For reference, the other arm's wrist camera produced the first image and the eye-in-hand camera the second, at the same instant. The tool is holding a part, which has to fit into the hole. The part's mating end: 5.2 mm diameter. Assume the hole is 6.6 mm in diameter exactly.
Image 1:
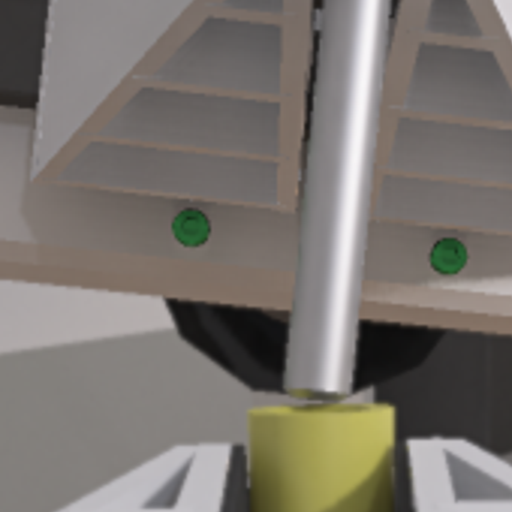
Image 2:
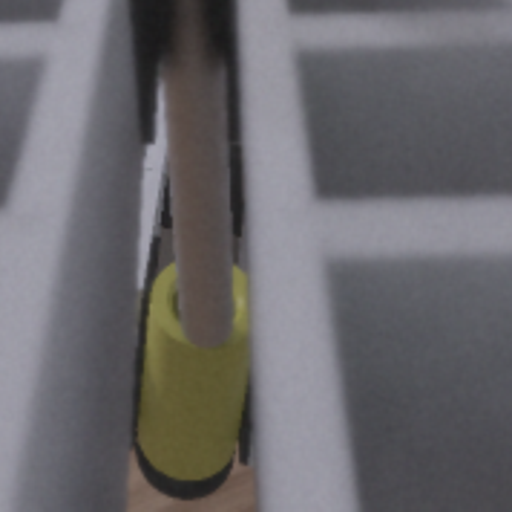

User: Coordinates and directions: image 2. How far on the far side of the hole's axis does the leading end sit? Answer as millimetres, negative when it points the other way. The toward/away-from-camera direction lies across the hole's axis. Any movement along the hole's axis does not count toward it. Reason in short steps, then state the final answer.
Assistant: Image 2: leading end at (207, 325), hole at (205, 300)
Image 1: leading end at (316, 399), hole at (319, 408)
Let g be the gap along the axis, d the offset away from image 2's camera, and s the offset to the right in image 2
s ≈ 0.6 mm
In image 2 it looks -2.2 mm out along the axis: 0.65 g + 0.76 d = -2.2
In image 1 it looks 0.7 mm out along the axis: 1.0 g - 0.07 d + 0.01 s = 0.7
Solving: g = 0.5 mm, d = -3.3 mm
Answer: -3.3
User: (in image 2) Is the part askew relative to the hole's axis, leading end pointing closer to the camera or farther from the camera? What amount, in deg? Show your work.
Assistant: Leading end at (207, 325)
30 mm back along its center line: (195, 98)
If it were straight, that would be at (242, 73)
The difference has a component of 27.6 px closer to the camera
At about 7.74 px/mm, that's 27.6 / 7.74 = 3.6 mm
Its tail end leans asin(3.6 / 30) = 7° that way, so its leading end points farther from the camera
Answer: farther, 7°
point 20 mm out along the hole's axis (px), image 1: (312, 137)
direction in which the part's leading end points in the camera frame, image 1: [-0.10, 0.99, -0.02]
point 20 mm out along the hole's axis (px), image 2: (226, 143)
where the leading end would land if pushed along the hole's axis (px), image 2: (207, 329)
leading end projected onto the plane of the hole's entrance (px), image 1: (316, 405)
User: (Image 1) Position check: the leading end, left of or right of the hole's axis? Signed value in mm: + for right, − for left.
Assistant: -0.3
